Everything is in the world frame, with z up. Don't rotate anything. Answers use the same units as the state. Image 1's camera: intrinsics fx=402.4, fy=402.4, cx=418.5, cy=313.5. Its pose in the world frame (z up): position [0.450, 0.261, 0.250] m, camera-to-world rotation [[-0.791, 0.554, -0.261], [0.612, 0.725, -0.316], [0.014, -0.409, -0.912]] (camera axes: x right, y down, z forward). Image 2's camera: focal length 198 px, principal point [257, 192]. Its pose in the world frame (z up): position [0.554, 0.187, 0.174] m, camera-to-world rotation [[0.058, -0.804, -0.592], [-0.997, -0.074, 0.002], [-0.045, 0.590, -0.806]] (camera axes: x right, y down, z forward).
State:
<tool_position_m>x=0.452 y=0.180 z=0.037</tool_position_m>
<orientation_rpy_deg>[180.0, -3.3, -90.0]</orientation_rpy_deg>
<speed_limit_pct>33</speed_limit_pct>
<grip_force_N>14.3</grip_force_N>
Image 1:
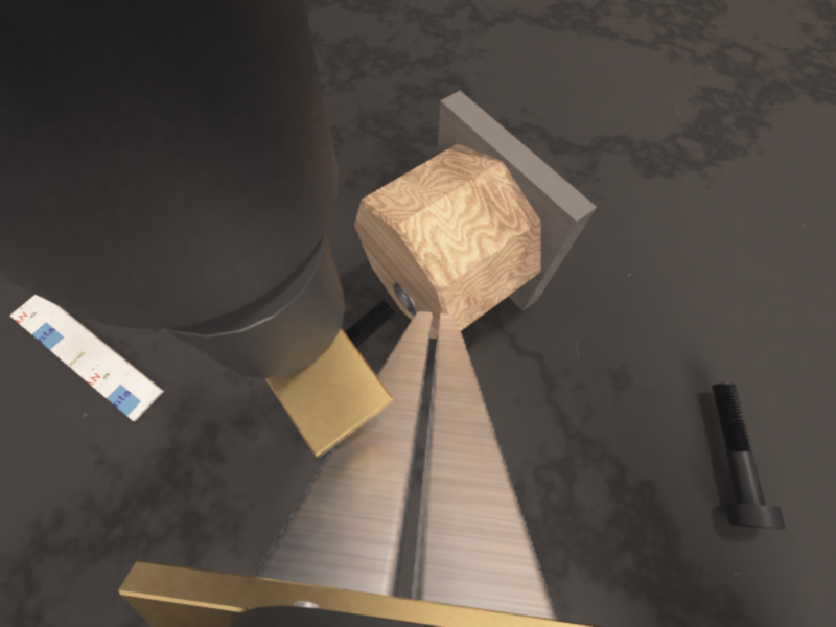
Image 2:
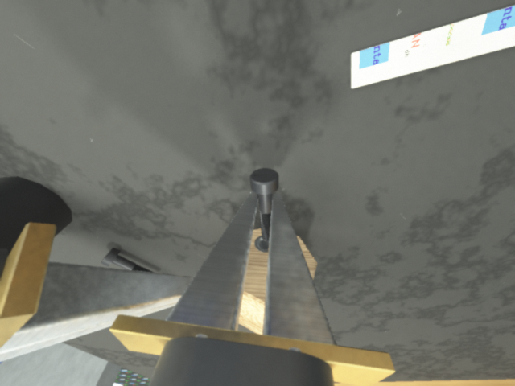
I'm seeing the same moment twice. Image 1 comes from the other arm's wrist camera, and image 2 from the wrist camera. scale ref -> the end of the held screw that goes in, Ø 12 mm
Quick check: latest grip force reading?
14.3 N
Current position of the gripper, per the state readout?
x=0.452 y=0.180 z=0.037
